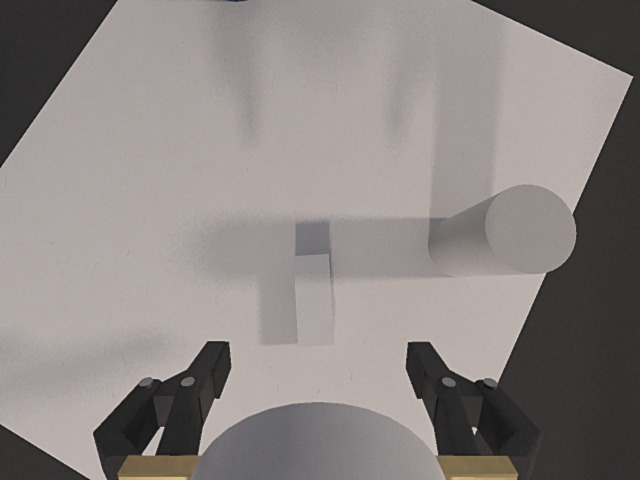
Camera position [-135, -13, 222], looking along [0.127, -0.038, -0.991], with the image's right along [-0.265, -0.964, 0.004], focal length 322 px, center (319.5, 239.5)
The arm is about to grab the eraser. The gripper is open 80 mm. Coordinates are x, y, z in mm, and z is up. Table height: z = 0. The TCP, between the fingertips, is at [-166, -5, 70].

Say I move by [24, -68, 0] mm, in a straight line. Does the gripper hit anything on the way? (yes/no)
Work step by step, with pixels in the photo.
Path of the gripper's tip: [318, 354] to [444, 264]
Height above the table: 70 mm to 70 mm
After 55 mm, a finger hits the cylinder at [522, 273].
Answer: yes

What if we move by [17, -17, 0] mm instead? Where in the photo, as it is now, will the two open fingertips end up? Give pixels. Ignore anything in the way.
[257, 307] and [429, 307]

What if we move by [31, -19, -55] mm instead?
[271, 278] and [396, 278]

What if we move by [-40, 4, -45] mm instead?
[260, 408] and [398, 408]

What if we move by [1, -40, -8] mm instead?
[315, 326] and [480, 326]

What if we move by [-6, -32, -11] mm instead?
[302, 342] and [465, 343]

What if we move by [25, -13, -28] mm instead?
[256, 292] and [400, 292]

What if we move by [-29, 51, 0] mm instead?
[132, 451] and [315, 451]
